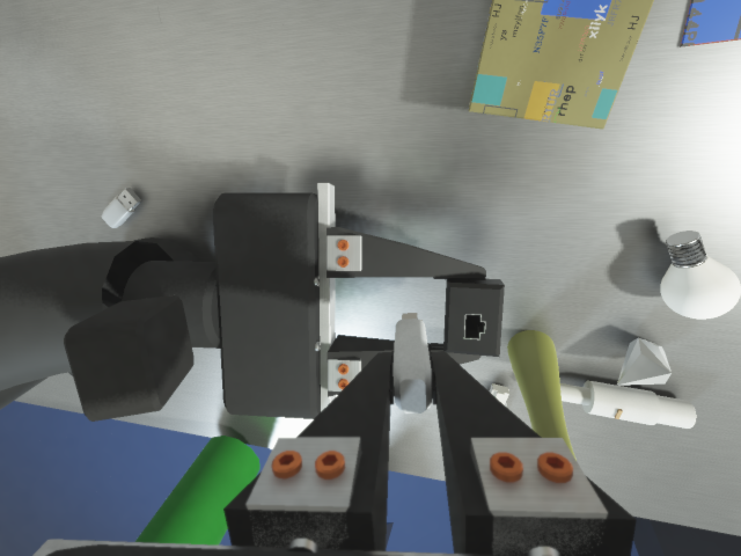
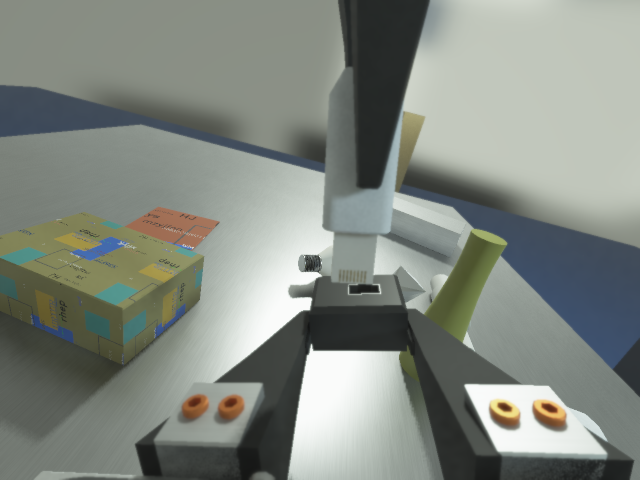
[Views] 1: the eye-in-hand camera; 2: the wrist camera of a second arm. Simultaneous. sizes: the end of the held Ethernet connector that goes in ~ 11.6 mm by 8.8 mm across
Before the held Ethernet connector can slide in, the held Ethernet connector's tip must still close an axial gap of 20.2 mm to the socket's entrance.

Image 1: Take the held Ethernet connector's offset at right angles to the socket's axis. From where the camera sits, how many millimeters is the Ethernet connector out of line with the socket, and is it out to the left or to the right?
28 mm, to the left

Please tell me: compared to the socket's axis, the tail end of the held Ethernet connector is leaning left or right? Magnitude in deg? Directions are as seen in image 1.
9° right

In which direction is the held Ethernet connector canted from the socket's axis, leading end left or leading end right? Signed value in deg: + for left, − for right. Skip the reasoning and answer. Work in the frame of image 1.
+9

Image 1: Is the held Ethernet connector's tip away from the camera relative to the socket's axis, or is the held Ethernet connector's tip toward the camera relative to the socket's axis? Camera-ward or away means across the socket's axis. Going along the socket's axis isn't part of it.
Toward

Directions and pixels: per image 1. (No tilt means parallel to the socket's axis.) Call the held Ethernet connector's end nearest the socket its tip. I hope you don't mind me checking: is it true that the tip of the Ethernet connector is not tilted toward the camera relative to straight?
No

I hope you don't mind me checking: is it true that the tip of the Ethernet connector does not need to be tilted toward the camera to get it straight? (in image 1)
Yes

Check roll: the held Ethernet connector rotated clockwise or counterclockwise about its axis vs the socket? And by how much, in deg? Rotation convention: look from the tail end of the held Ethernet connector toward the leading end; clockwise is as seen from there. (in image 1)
3° counterclockwise

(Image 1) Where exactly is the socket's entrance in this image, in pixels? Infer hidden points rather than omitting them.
[472, 326]

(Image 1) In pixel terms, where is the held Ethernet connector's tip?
[410, 324]

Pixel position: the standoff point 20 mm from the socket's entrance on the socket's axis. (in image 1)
[474, 339]

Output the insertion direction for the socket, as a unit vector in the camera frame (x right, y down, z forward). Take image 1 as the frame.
[0.23, -0.15, 0.96]

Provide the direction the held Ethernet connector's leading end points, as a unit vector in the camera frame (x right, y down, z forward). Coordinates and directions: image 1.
[0.09, -0.27, 0.96]

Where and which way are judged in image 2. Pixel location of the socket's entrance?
[364, 289]

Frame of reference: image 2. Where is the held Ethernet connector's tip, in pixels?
[351, 279]

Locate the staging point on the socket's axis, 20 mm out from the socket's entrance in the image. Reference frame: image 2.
[362, 242]

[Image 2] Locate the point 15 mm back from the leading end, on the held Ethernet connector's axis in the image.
[355, 229]

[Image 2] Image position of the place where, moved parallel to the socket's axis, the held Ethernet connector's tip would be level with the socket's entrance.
[353, 335]

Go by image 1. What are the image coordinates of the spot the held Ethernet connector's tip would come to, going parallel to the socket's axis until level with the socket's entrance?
[415, 313]
